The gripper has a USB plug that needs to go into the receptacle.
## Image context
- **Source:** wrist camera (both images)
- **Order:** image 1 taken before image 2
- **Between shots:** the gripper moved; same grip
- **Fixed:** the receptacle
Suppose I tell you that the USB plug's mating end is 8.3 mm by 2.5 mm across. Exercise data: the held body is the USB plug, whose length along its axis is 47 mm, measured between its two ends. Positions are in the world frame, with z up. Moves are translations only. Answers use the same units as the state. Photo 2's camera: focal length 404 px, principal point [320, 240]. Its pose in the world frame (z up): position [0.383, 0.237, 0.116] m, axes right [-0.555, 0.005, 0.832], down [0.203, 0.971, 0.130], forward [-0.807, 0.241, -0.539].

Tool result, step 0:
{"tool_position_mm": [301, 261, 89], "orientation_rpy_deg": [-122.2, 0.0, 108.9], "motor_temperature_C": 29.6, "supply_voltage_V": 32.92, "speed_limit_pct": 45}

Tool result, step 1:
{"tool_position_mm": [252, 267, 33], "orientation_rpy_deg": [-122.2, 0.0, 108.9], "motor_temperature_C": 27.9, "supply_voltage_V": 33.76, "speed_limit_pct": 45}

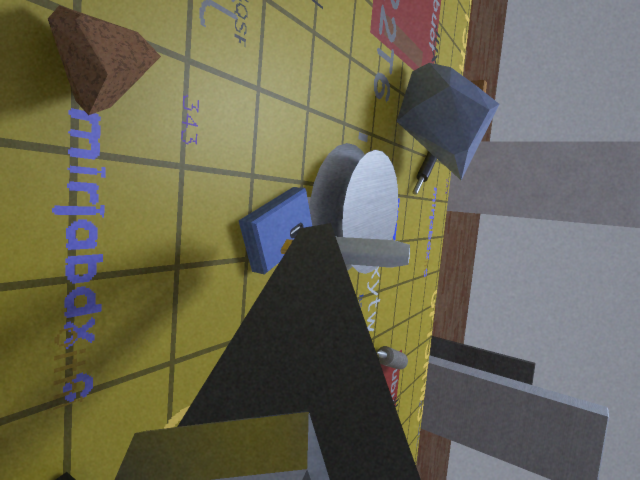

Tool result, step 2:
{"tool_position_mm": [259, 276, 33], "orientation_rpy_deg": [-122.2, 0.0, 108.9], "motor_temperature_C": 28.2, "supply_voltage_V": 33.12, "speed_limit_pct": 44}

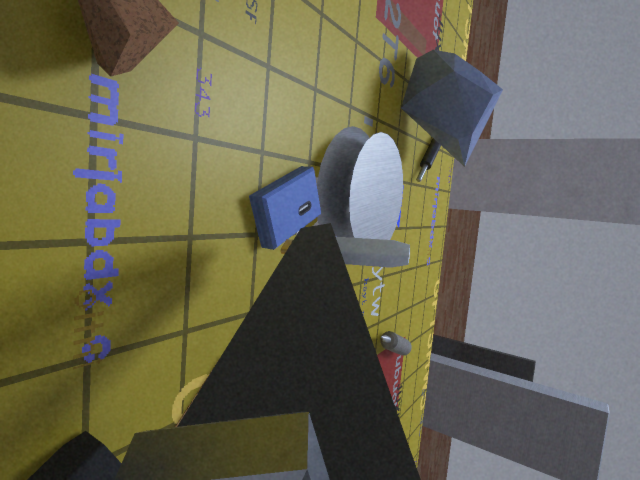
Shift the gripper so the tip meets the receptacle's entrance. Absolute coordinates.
[227, 267, 20]
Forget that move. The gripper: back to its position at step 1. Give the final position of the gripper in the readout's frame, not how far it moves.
[252, 267, 33]
